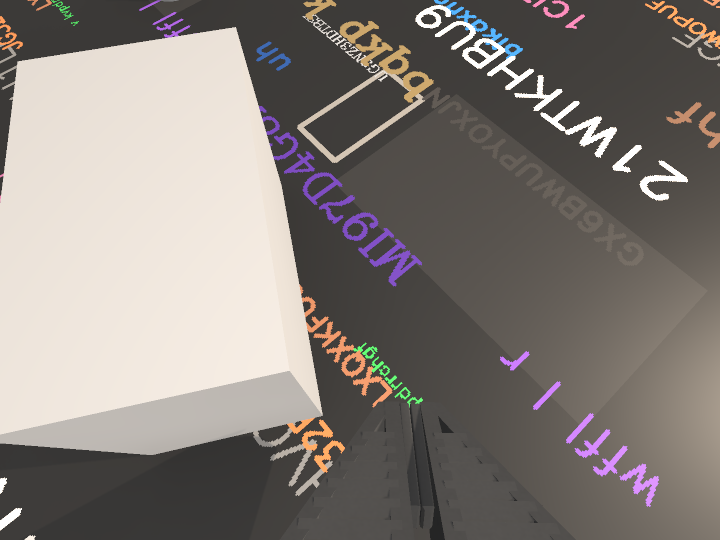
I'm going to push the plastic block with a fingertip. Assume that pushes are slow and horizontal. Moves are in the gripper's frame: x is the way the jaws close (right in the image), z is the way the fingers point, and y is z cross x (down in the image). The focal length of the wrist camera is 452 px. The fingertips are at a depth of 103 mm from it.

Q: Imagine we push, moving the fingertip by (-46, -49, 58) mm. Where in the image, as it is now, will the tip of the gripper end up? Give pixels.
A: (247, 143)

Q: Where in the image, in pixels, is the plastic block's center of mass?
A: (189, 261)

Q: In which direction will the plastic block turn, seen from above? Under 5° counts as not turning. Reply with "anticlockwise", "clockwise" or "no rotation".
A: anticlockwise
